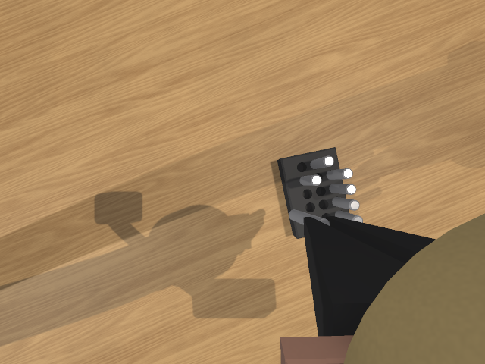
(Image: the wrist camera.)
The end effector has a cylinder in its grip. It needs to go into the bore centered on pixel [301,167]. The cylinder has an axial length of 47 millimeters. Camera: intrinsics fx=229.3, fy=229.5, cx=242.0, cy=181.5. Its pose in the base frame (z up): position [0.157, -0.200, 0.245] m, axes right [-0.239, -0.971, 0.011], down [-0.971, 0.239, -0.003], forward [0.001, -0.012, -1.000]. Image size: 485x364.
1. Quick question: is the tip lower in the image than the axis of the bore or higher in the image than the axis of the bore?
Lower
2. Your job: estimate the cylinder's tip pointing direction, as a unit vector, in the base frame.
[0.06, 0.18, -0.98]
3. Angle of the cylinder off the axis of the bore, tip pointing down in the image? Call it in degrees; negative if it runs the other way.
-1
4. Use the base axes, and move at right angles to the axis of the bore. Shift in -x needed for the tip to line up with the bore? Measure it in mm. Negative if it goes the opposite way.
-36.8
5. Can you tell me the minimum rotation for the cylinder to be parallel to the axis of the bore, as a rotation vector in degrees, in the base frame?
[-10, 4, 0]
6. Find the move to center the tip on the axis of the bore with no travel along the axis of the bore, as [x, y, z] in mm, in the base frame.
[36.8, -25.8, 0.0]
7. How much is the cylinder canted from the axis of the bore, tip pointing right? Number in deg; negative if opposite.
-11
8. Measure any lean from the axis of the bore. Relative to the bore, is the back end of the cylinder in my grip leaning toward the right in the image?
Yes
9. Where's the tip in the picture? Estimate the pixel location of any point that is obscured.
(293, 214)
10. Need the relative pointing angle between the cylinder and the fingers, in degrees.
12°
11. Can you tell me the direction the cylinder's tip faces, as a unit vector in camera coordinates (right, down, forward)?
[-0.20, -0.01, 0.98]
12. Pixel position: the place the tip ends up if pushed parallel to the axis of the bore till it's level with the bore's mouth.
(285, 209)
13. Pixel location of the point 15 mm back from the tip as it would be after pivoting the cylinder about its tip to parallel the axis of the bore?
(297, 217)
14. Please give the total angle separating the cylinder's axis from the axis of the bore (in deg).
11°
